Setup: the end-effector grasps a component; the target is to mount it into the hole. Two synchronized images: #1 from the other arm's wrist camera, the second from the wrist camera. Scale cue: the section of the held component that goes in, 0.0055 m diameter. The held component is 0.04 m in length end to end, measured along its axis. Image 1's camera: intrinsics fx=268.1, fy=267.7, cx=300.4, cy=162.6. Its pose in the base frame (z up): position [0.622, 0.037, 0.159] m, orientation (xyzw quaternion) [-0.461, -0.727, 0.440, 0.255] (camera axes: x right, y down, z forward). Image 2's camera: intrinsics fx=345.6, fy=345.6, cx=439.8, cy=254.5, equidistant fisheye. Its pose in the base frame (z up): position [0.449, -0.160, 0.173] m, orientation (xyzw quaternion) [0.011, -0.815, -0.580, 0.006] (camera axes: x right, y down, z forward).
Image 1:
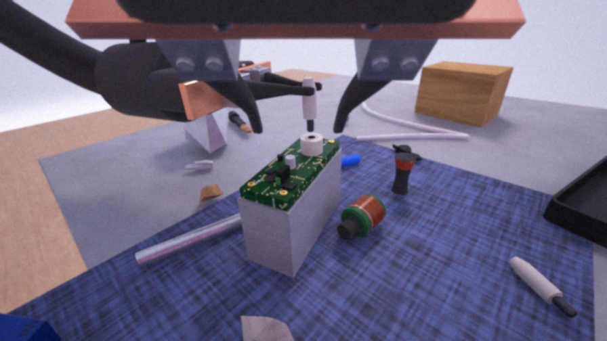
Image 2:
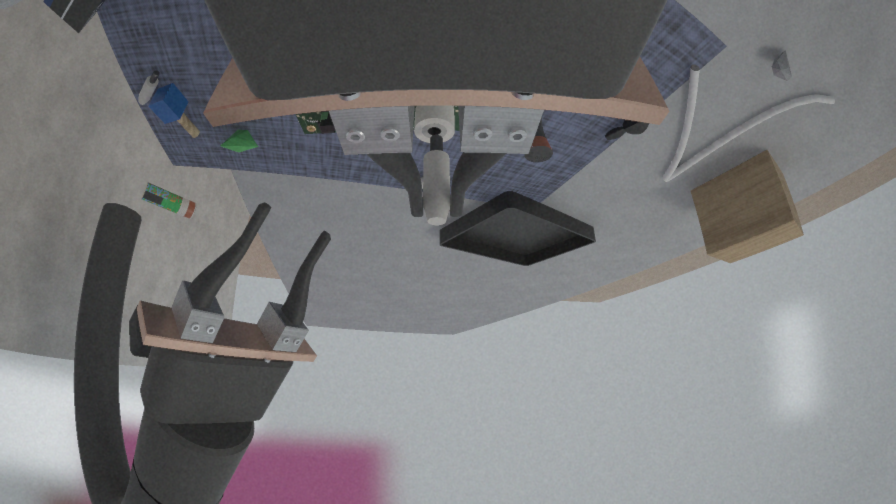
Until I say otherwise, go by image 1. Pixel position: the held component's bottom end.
[310, 131]
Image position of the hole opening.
[311, 137]
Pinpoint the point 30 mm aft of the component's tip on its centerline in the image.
[308, 92]
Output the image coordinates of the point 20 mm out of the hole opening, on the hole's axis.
[311, 112]
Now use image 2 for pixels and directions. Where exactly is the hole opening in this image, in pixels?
[434, 131]
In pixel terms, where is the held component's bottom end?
[436, 137]
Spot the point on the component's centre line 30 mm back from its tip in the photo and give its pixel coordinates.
[436, 198]
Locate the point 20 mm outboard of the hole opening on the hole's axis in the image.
[433, 169]
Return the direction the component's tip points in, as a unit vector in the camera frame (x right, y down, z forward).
[-0.01, -0.93, 0.36]
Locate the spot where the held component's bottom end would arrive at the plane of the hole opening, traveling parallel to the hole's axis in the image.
[436, 129]
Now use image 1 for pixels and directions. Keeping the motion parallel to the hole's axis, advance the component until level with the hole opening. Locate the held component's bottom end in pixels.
[310, 136]
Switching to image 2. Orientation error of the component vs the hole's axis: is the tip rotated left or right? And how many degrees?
left, 1°
